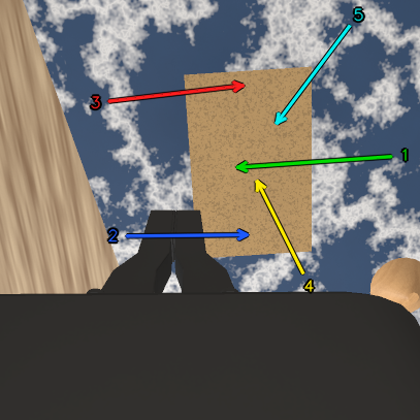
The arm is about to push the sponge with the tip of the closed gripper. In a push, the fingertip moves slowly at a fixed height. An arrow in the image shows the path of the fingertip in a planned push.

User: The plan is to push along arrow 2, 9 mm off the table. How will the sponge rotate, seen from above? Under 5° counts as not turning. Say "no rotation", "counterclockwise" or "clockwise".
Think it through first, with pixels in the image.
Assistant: The push goes from [127, 236] to [246, 234].
In the image, it goes mostly right.
The center of mass is at [248, 164].
The push's line passes below the center of mass.
Pushing right, below the center of mass, turns it counterclockwise.
Answer: counterclockwise
